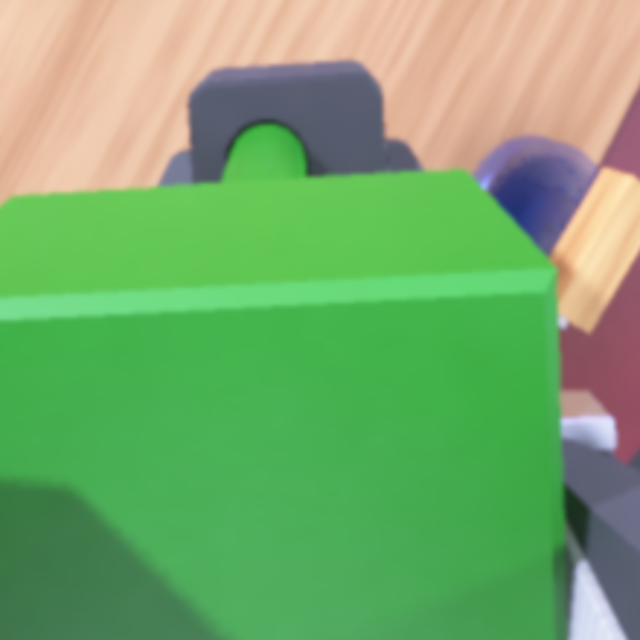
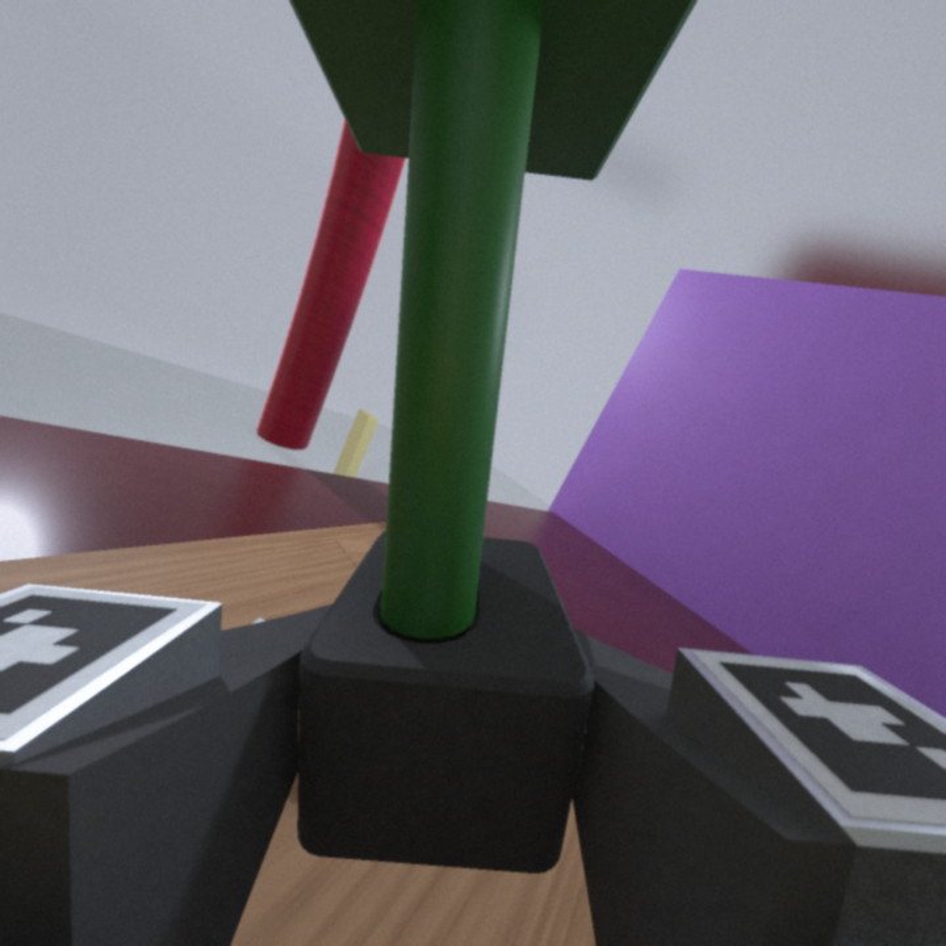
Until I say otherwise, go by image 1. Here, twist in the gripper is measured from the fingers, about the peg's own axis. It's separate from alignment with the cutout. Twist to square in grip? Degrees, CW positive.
+9°
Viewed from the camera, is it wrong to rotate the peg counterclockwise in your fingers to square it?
Yes
